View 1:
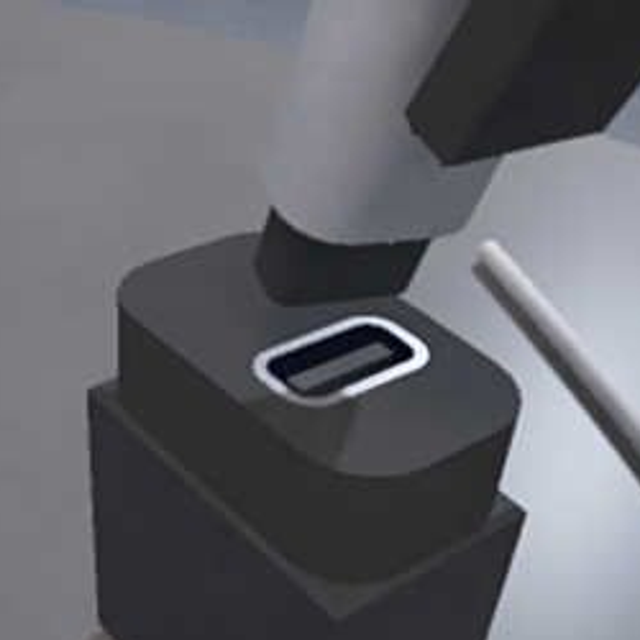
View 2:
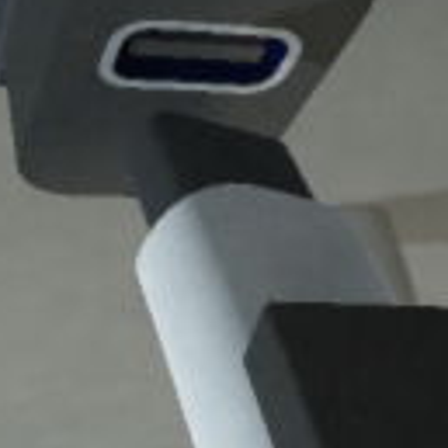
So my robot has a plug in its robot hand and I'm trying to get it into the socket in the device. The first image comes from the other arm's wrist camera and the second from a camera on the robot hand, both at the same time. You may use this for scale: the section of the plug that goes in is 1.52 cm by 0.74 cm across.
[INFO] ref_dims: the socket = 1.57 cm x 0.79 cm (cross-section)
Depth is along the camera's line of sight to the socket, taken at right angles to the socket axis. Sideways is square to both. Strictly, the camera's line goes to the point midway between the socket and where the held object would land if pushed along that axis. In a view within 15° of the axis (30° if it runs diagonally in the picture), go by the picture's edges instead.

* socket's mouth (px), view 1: x=342, y=359
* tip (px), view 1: x=331, y=273
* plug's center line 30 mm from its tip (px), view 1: x=436, y=27
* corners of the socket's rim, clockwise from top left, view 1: x=255, y=364, x=373, y=318, x=425, y=355, x=307, y=405
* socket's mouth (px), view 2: x=201, y=58
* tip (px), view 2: x=207, y=155
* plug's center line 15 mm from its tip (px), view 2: x=264, y=282
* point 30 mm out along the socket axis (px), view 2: x=264, y=381
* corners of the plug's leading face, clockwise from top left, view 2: x=152, y=104, x=295, y=143, x=255, y=201, x=114, y=169
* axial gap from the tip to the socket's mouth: 8.3 mm
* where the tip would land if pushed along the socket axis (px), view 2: x=190, y=77
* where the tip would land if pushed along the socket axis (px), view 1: x=323, y=344
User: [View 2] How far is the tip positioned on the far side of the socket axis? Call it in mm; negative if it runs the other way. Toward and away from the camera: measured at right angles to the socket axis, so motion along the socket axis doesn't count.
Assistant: 2.7
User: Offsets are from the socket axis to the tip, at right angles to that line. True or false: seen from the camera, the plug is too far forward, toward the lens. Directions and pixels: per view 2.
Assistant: False
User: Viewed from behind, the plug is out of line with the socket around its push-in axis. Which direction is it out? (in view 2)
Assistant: Clockwise
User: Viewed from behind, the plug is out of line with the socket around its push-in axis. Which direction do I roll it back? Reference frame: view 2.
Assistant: Counterclockwise
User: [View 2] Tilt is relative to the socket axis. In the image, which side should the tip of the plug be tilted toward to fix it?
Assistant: Right
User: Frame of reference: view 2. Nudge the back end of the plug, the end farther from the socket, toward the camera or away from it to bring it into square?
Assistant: Away from it
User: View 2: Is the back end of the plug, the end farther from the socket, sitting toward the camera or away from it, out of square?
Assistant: Toward the camera
